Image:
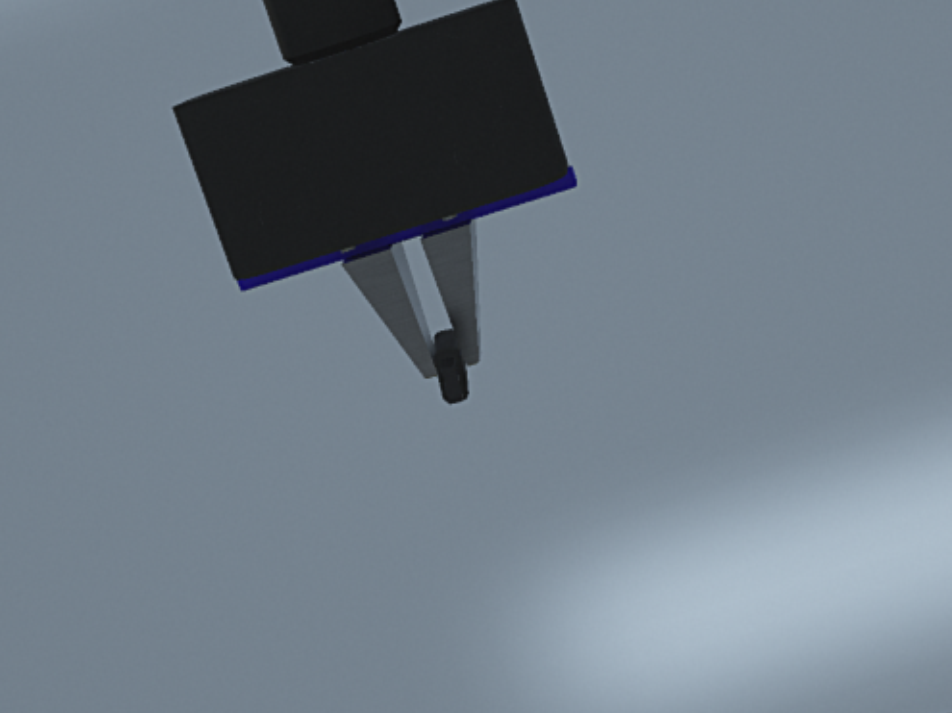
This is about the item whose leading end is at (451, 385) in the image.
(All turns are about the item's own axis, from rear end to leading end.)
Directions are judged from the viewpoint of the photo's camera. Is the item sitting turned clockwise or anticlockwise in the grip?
clockwise
